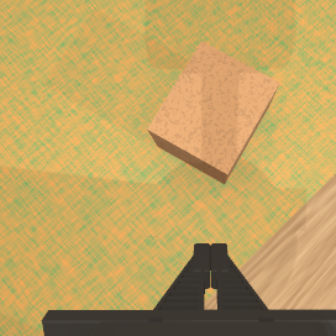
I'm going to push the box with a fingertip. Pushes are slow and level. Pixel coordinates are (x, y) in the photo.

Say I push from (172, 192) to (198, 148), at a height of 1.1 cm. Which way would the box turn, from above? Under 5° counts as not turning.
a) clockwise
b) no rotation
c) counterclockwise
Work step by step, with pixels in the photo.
In the photo, it goes mostly up.
The center of mass is at (213, 117). Projected to the push's height, it's at (213, 123).
The push's line passes through the center of mass.
Pushing up, through the center of mass, slides it with almost no turn.
Answer: b
